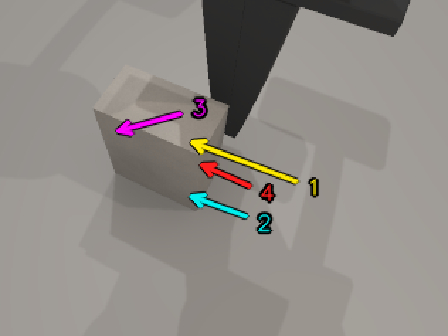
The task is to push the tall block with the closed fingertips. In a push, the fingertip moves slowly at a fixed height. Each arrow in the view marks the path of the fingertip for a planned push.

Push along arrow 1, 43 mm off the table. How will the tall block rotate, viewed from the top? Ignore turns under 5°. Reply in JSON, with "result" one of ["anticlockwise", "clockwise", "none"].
{"result": "none"}
